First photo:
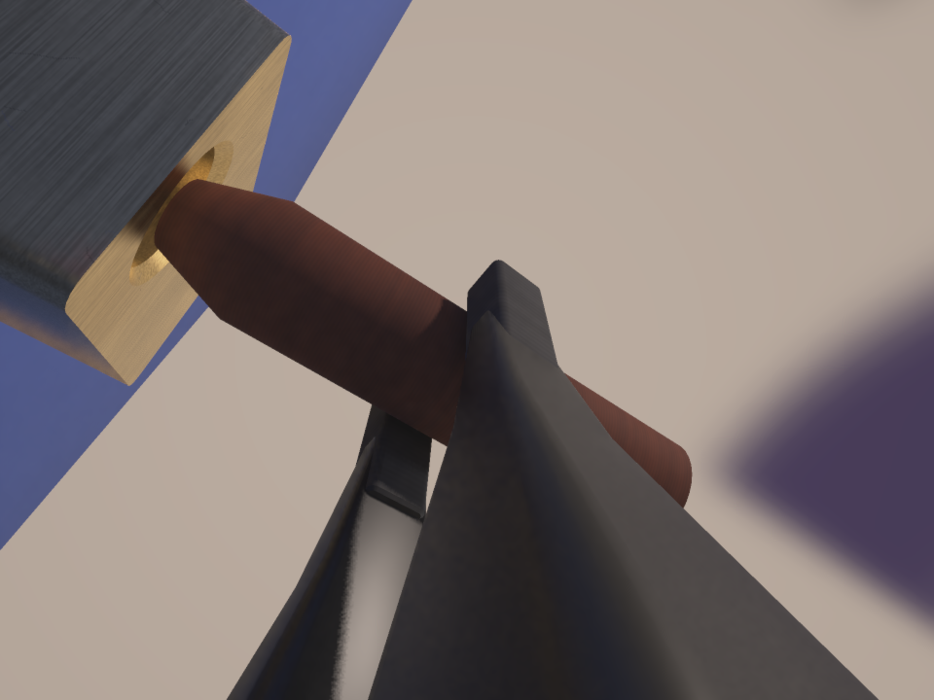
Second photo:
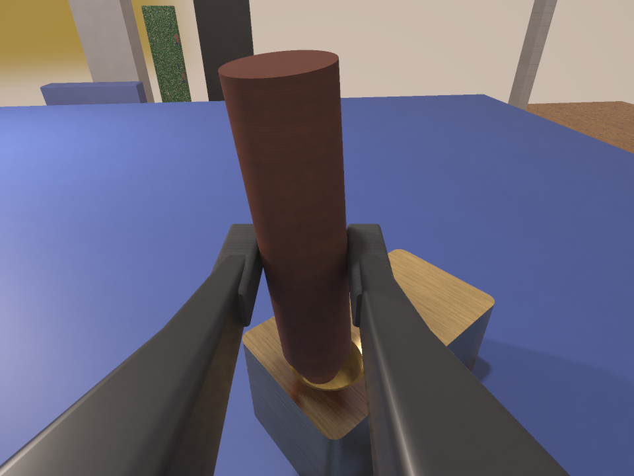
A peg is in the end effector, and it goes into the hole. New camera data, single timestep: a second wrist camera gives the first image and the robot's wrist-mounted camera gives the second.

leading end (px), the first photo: (180, 214)
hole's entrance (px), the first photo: (184, 214)
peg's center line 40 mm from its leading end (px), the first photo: (418, 356)
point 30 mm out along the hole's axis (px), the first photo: (352, 319)
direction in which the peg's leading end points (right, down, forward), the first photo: [-0.83, -0.51, -0.21]
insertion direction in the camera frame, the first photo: [-0.79, -0.52, -0.32]
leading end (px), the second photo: (320, 367)
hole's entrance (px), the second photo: (328, 355)
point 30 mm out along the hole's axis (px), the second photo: (329, 283)
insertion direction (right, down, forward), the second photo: [0.00, 0.85, 0.53]
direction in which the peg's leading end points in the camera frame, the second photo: [0.08, 0.80, 0.60]
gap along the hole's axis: 1 mm
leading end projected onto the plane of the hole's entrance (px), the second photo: (320, 369)
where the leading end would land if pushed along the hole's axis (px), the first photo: (174, 210)
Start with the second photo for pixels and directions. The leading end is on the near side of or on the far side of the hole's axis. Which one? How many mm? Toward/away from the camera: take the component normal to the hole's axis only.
near side, 6 mm
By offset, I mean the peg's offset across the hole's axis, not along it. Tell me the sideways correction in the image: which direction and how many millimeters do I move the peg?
Right, 3 mm
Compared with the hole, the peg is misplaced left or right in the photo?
Left
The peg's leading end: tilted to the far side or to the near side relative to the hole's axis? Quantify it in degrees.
far side, 5°
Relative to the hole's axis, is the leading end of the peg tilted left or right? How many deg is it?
right, 4°
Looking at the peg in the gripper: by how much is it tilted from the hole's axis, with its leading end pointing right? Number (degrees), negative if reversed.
4
